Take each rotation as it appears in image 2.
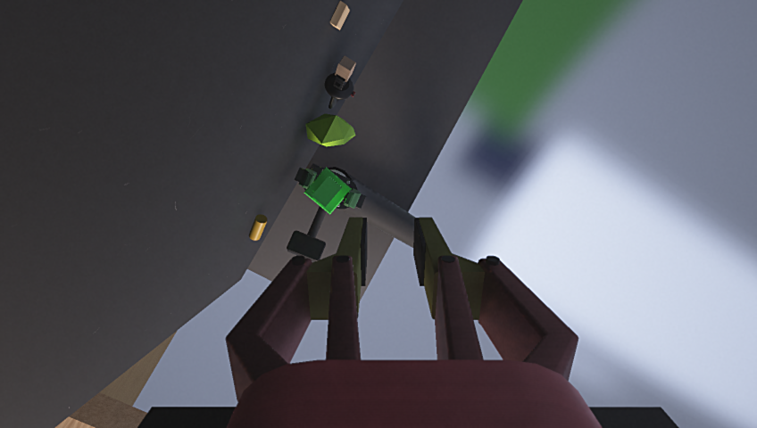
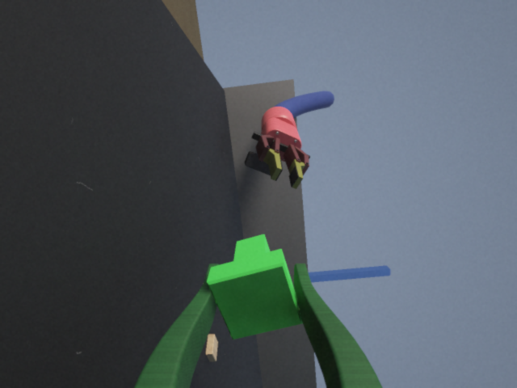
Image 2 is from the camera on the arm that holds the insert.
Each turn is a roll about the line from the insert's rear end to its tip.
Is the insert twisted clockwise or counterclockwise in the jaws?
counterclockwise

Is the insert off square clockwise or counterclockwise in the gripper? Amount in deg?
17 degrees counterclockwise
